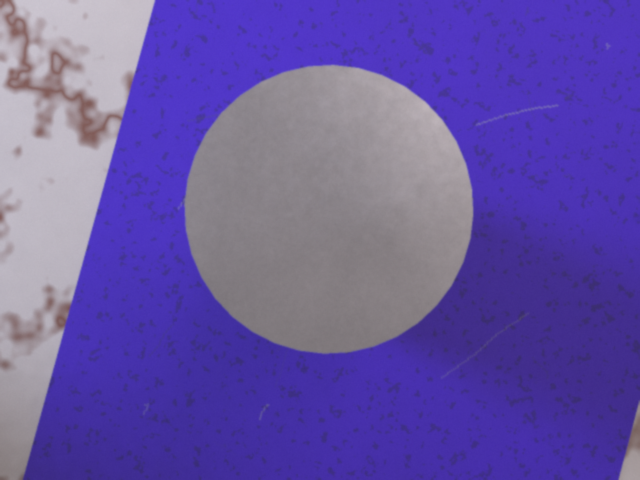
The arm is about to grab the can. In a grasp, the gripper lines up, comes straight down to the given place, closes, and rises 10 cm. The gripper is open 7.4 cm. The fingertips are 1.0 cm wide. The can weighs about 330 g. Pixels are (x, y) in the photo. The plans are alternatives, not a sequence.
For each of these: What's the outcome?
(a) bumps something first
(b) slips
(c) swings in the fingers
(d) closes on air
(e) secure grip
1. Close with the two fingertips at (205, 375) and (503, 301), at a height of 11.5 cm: b
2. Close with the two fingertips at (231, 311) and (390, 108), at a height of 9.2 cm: e
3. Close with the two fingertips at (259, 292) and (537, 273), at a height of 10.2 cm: a
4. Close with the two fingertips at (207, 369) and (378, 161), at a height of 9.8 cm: a
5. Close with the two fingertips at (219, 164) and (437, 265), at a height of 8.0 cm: e
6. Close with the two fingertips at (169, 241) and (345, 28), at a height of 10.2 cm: b
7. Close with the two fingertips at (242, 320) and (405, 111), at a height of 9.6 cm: e
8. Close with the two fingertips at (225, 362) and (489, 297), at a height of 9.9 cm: b
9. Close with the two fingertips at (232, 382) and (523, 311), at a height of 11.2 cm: b
